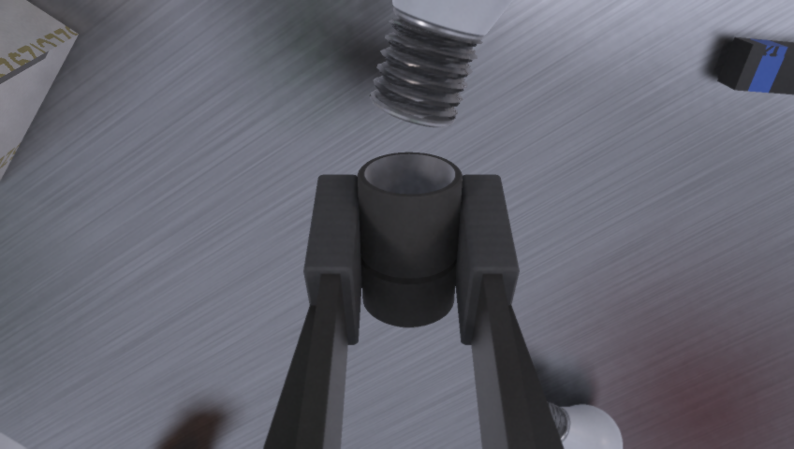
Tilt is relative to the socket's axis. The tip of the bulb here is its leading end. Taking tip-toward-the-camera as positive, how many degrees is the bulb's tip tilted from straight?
4 degrees
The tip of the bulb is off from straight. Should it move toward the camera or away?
away
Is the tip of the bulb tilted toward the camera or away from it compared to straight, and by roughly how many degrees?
Toward the camera, 4°
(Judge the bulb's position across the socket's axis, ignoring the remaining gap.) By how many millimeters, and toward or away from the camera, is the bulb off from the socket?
2 mm away from the camera.
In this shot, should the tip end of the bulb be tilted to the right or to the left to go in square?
It should be tilted to the right.
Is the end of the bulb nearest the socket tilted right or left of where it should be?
left
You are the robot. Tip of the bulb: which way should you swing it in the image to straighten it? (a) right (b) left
a
